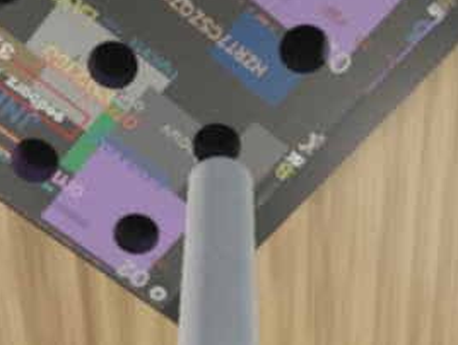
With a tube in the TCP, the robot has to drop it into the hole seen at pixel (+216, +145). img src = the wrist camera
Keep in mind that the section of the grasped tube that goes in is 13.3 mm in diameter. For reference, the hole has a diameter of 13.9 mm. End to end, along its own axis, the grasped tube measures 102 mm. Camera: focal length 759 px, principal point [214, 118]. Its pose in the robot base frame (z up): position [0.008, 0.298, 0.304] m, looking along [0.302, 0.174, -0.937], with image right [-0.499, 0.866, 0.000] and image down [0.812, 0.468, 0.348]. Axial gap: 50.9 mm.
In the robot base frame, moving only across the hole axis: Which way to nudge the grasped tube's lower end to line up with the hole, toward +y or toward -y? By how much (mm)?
6.1 mm +y
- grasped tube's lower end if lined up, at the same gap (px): [217, 234]
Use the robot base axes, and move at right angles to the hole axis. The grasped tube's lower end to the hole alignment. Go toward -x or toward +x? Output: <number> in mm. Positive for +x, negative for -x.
12.0
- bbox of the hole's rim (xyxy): [191, 122, 241, 168]
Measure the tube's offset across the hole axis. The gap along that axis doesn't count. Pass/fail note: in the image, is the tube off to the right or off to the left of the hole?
Off to the right
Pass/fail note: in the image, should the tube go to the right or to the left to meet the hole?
To the left
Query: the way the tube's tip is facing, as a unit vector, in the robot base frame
[-0.24, -0.12, -0.96]
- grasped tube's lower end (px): [220, 178]
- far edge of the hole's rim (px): [216, 168]
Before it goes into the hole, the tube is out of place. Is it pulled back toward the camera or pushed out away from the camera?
Pulled back
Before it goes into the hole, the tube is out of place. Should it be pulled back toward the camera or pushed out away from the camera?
Pushed out
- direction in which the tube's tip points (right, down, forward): [0.02, -0.59, 0.81]
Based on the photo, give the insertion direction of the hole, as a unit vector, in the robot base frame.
[0.00, 0.00, -1.00]
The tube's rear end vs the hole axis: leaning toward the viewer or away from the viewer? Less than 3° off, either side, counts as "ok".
away
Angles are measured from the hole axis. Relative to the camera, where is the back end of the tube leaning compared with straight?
Away from the camera
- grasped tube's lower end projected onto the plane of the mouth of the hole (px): [219, 100]
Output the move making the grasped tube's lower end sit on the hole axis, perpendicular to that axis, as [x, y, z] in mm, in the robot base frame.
[12.0, 6.1, 0.0]
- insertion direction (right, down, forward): [0.00, -0.35, 0.94]
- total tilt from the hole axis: 15°
